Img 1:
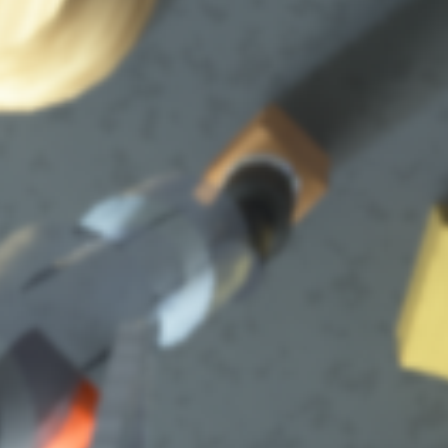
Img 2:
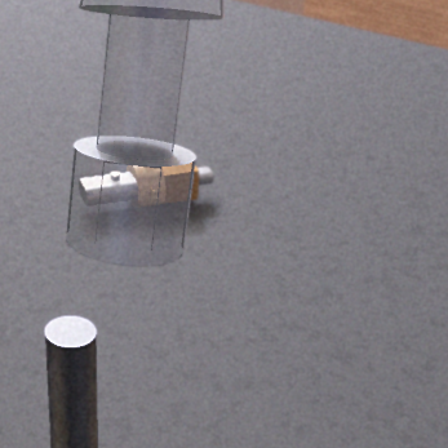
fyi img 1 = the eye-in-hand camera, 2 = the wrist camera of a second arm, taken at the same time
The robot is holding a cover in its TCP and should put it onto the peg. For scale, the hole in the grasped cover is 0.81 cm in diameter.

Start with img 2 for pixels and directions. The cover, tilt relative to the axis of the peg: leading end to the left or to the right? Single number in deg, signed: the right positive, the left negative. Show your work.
Leading end at (123, 245)
30 mm back along its center line: (146, 37)
If it were straight, that would be at (123, 46)
The difference has a component of 25.9 px to the right
At about 7.72 px/mm, that's 25.9 / 7.72 = 3.4 mm
Its back end leans asin(3.4 / 30) = 7° that way, so its leading end points to the left
So: -7
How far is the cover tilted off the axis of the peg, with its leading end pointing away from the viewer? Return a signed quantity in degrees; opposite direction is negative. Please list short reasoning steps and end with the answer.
If it were straight, the cover would be seen about 58° from end-on
It's seen about 70° from end-on
Its back end leans 70 - 58 = 12° away from the viewer, so its leading end points toward the viewer
So: -12
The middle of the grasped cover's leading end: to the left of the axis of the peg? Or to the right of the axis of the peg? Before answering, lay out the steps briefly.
Leading end at (123, 245), peg at (70, 331)
Gap along the axis ≈ 15.7 mm
Pushed straight on, it lands at (123, 333)
Its miss has a component of 53.1 px to the right
Scale that way ≈ 6.61 px/mm
Offset = 53.1 / 6.61 = 8.0 mm
So: Right
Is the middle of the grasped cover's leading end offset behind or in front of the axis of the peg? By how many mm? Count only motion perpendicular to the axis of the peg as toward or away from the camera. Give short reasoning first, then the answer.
Img 2: leading end at (123, 245), peg at (70, 331)
Img 1: leading end at (182, 244), peg at (231, 271)
Let g be the gap along the axis, d the offset away from img 2's camera, and s the offset to the right in img 2
s ≈ 8.0 mm
In img 2 it looks 12.1 mm out along the axis: 0.8 g + 0.6 d - 0.02 s = 12.1
In img 1 it looks -1.1 mm out along the axis: 0.23 g + 0.81 d - 0.54 s = -1.1
Solving: g = 15.7 mm, d = -0.5 mm
So: In front, 0.5 mm
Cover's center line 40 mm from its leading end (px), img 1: (37, 339)
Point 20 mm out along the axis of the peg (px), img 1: (217, 309)
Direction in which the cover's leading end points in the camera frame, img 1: [0.22, -0.17, 0.96]
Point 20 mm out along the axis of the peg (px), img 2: (66, 218)
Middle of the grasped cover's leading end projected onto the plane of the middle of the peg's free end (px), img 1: (195, 219)
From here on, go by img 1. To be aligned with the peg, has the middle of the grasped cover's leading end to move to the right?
Yes
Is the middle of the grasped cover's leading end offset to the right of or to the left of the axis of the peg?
Left
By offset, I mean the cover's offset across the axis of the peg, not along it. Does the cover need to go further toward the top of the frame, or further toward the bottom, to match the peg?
Further toward the bottom
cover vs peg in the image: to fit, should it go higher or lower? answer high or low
low
